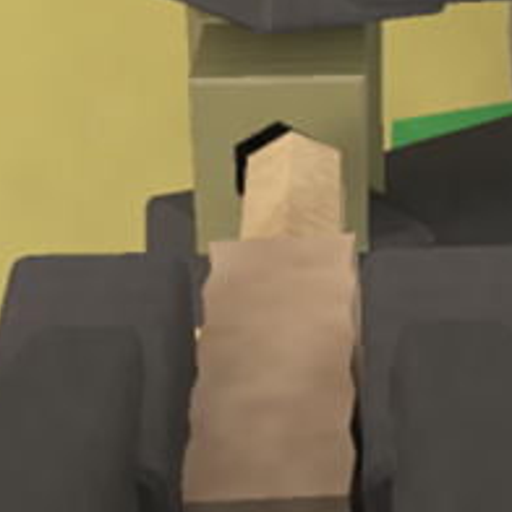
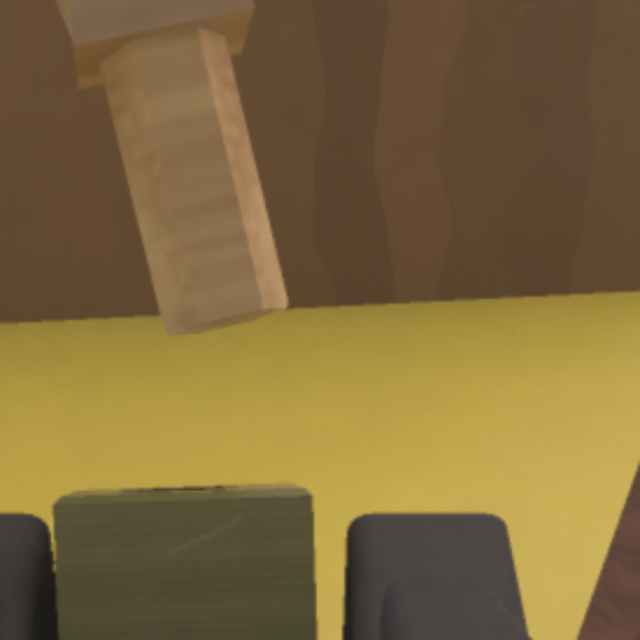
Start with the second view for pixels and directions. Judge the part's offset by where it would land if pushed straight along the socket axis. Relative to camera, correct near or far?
Far

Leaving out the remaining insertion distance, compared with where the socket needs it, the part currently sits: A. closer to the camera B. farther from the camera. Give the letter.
A

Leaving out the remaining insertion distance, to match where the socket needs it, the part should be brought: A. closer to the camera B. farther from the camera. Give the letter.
B

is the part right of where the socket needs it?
yes

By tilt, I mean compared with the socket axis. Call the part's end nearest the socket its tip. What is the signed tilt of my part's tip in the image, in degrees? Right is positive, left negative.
11.6°

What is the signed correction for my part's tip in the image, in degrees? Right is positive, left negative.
-11.6°

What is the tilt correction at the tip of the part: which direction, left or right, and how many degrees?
Left, 11.6°
